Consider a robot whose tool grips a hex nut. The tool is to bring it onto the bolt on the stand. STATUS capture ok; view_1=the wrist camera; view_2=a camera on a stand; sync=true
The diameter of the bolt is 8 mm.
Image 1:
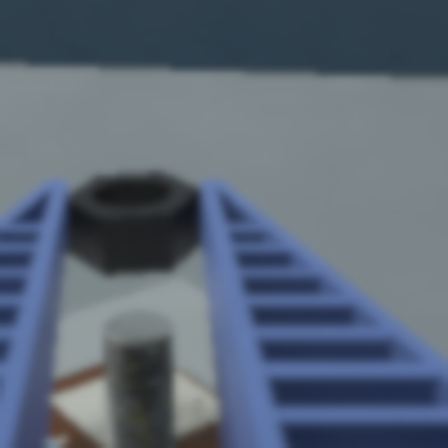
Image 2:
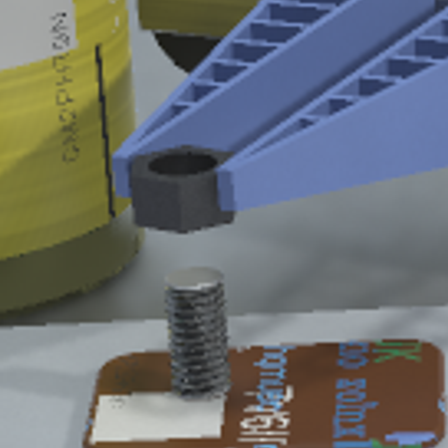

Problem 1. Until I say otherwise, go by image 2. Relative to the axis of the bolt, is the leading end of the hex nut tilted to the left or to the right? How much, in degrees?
Left, 1°
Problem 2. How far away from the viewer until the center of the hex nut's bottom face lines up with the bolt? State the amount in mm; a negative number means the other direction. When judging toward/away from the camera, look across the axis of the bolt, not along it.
0.5
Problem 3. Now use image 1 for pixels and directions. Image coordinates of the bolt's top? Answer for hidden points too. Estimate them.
[138, 325]
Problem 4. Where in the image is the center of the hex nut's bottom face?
[135, 251]
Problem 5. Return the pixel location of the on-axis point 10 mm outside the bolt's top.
[135, 241]
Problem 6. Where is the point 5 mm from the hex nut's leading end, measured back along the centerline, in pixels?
[133, 208]
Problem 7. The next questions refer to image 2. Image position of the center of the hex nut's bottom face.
[185, 214]
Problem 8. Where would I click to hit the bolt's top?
[193, 276]
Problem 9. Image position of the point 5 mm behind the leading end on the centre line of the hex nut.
[183, 177]
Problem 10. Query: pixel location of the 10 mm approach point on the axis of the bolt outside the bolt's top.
[187, 202]
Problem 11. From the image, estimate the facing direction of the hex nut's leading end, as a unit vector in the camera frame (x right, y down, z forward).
[0.06, 0.88, 0.47]
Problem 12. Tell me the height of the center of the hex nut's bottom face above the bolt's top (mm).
8.6 mm
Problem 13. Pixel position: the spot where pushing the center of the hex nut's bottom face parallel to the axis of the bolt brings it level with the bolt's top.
[190, 278]
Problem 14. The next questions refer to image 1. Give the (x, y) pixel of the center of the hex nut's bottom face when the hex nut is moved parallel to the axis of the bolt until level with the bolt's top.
[137, 322]
